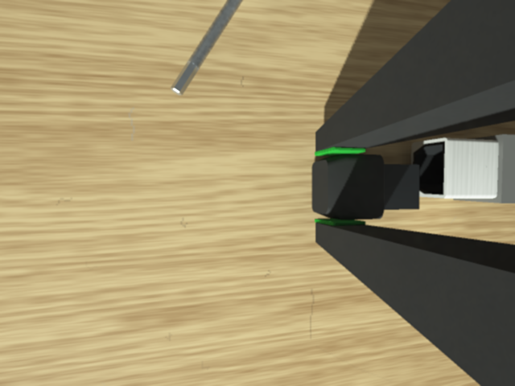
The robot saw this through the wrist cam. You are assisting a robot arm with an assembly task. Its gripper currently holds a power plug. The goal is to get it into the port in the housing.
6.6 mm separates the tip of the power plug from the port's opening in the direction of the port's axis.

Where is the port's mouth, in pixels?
[427, 168]

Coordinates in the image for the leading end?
[407, 187]

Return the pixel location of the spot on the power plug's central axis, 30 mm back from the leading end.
[334, 187]

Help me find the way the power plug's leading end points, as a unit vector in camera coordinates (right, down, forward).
[0.97, 0.00, 0.25]

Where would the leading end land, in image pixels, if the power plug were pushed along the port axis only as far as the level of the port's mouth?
[422, 187]

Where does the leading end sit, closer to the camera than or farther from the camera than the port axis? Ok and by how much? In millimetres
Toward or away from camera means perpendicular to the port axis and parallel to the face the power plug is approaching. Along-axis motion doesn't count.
Farther, 2.4 mm

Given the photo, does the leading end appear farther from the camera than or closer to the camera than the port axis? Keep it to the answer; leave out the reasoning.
Farther

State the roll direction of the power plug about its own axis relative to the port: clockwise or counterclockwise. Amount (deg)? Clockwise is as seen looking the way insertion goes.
Counterclockwise, 2°

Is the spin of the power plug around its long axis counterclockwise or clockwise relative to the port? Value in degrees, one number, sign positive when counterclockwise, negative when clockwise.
2
